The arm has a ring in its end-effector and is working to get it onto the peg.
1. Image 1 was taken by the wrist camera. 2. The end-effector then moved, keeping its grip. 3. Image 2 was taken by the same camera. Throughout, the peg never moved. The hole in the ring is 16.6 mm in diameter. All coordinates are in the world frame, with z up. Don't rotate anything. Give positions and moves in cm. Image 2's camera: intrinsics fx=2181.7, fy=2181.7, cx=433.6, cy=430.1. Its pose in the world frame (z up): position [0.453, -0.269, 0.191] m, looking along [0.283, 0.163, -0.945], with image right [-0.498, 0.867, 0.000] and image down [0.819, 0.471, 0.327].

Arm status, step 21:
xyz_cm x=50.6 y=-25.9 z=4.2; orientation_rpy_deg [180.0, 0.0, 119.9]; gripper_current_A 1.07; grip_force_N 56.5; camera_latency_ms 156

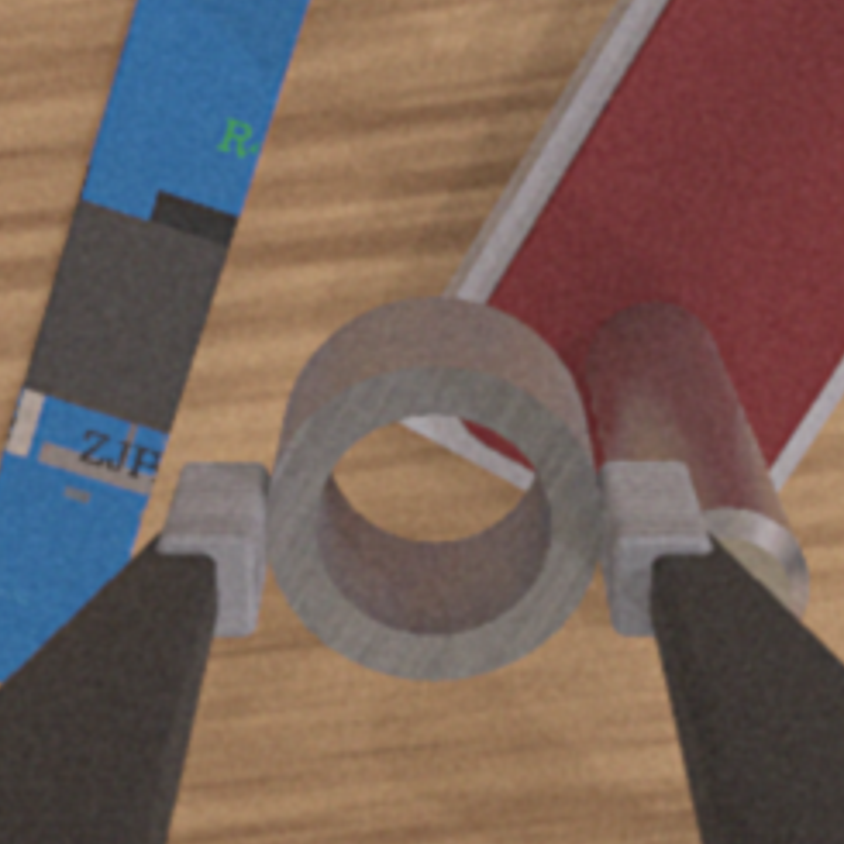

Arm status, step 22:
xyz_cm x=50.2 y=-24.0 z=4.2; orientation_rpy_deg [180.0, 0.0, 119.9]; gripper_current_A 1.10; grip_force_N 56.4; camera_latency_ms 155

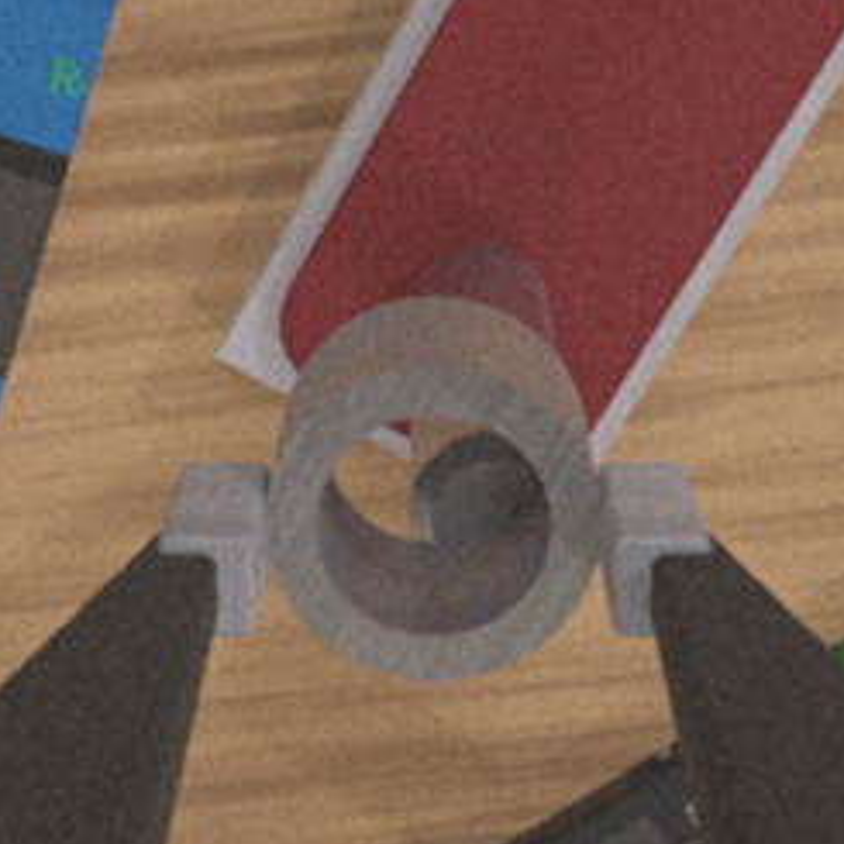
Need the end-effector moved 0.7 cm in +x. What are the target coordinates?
x=50.9 y=-24.0 z=4.2

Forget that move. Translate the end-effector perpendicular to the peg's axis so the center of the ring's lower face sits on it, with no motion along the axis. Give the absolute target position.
x=50.5 y=-23.2 z=4.2

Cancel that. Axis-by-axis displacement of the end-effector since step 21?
x=-0.4 y=1.9 z=0.0
